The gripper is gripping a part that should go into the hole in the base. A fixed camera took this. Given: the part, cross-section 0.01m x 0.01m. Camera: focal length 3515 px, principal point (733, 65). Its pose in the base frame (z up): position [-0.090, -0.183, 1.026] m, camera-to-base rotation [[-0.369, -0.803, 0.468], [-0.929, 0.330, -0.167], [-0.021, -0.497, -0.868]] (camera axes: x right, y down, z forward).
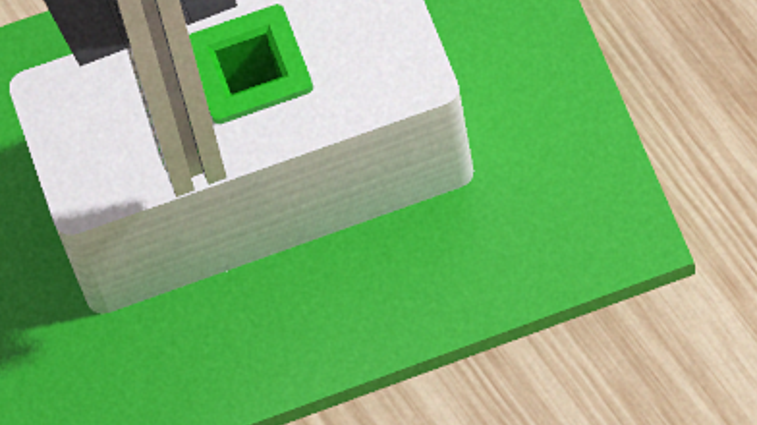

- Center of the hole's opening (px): (247, 61)
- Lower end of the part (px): (192, 166)
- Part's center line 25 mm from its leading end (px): (173, 99)
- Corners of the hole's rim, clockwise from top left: (213, 48), (265, 30), (282, 74), (230, 92)
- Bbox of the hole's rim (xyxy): [213, 30, 282, 92]
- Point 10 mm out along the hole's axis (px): (240, 35)
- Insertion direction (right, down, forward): [0.02, 0.50, 0.87]
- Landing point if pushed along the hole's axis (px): (206, 208)
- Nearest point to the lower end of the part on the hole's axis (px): (235, 17)

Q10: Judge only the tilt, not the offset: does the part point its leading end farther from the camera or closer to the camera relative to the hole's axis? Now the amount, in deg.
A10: 0.2° closer

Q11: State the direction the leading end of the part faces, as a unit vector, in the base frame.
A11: [0.00, 0.02, -1.00]

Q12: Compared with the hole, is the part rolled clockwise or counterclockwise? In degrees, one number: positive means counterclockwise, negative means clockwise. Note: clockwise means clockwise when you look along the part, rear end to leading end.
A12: 2.4

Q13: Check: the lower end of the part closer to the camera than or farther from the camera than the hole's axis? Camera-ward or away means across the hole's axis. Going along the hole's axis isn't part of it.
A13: Closer

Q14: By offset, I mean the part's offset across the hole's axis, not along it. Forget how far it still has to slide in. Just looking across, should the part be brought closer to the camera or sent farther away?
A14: farther away
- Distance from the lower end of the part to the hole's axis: 32.5 mm
